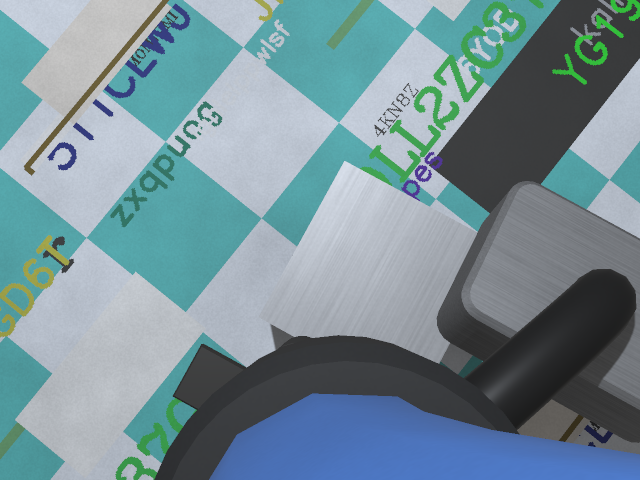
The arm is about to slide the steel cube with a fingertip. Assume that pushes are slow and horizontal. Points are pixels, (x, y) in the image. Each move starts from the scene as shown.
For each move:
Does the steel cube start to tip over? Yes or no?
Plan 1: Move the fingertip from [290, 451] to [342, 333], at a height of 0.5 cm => No
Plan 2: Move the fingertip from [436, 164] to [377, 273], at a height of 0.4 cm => No
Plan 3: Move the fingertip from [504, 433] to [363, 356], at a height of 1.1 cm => No
